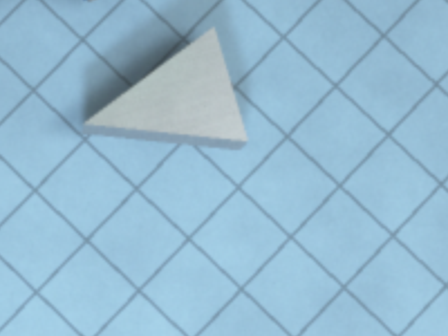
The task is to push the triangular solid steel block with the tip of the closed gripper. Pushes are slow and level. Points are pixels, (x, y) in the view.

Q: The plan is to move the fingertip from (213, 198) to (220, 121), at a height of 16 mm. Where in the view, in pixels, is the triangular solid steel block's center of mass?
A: (179, 102)

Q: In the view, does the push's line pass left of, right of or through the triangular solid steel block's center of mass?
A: Right of it

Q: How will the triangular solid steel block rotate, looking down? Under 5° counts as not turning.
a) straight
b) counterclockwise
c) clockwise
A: b
